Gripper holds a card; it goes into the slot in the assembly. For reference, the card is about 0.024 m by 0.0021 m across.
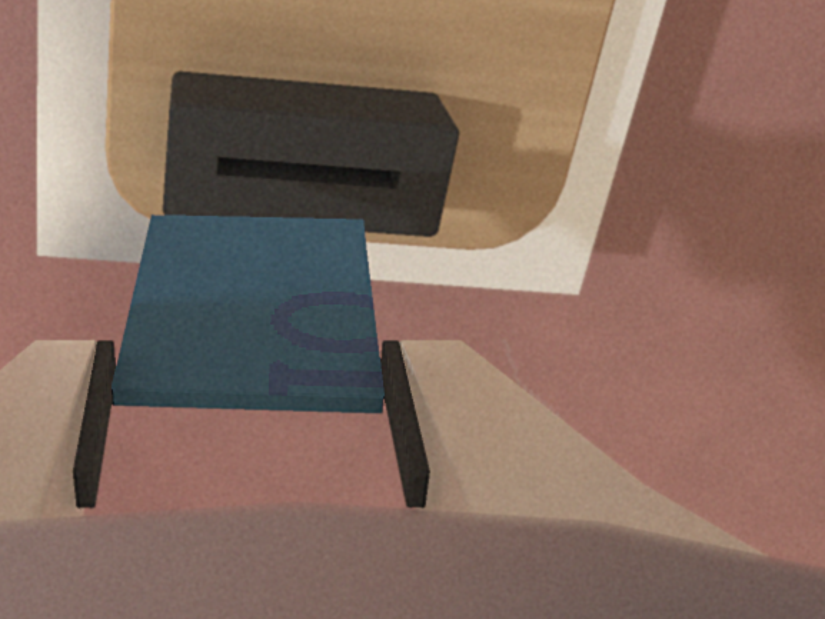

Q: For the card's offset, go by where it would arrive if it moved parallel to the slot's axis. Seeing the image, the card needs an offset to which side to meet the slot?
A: The right

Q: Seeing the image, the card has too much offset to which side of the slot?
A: The left

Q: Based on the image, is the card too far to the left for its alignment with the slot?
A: Yes

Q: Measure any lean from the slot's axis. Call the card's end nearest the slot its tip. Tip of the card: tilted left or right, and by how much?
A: Right by 5°

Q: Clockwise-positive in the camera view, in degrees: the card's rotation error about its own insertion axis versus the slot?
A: -5°

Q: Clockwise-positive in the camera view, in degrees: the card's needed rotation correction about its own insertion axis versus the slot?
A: 5°

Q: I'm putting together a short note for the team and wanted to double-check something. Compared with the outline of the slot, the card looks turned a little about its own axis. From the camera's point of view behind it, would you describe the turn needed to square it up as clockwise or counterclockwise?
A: Clockwise

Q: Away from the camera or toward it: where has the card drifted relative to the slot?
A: Toward it

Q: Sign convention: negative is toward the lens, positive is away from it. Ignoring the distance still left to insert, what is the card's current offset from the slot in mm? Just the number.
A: -4

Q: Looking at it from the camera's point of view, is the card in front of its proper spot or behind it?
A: front

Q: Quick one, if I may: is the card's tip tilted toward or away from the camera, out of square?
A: Toward

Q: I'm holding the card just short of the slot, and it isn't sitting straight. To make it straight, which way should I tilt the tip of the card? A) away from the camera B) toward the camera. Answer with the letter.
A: A

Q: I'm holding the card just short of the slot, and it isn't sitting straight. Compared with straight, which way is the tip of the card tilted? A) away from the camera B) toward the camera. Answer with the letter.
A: B
